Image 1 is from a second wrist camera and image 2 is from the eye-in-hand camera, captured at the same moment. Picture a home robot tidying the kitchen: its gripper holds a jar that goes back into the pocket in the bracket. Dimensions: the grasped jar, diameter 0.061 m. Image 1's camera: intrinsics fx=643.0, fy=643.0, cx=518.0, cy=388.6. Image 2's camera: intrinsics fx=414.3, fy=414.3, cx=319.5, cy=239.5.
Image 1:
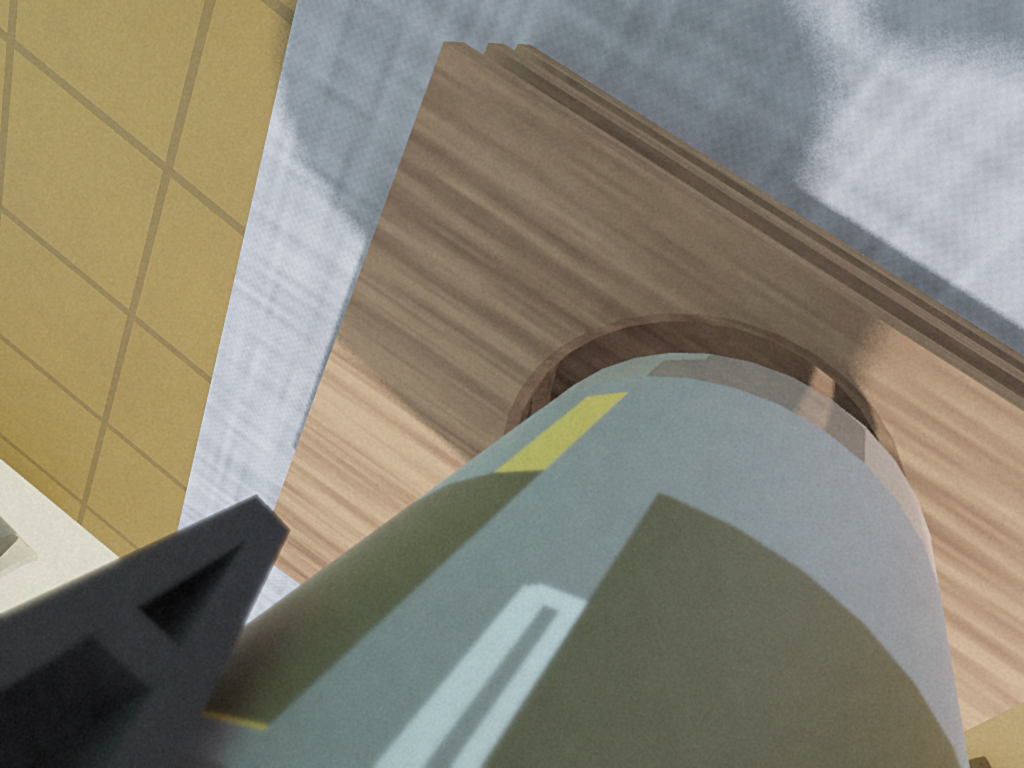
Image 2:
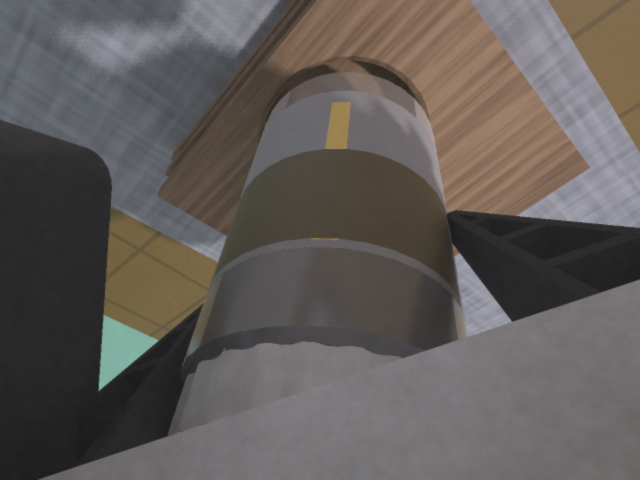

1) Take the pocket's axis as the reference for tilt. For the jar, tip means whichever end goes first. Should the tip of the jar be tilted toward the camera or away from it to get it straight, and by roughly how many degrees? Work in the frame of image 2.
Away from the camera, 2°
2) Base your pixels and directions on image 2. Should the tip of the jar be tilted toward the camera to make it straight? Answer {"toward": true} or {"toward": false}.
{"toward": false}
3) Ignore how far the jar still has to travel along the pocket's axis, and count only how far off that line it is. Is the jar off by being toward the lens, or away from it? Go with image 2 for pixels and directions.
Toward the lens, 4.3 mm.
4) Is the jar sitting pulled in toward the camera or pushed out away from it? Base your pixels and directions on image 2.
Pulled in toward the camera, 4.3 mm.
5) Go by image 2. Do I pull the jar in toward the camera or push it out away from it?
Push it out away from the camera, 4.3 mm.
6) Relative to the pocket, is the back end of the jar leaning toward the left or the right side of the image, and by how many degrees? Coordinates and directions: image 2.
Toward the left side, 10 degrees
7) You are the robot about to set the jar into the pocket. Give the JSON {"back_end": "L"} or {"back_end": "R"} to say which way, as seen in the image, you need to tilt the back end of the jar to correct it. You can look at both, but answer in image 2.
{"back_end": "R"}
